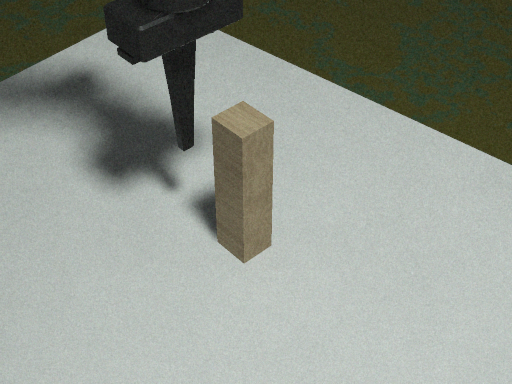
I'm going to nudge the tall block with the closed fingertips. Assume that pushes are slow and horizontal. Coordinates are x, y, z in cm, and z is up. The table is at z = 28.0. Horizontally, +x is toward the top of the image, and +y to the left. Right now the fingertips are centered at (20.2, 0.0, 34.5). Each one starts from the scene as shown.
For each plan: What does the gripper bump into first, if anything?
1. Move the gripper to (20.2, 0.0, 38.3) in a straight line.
Nothing
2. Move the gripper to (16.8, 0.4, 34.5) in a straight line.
Nothing
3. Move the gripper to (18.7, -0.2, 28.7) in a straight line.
Nothing
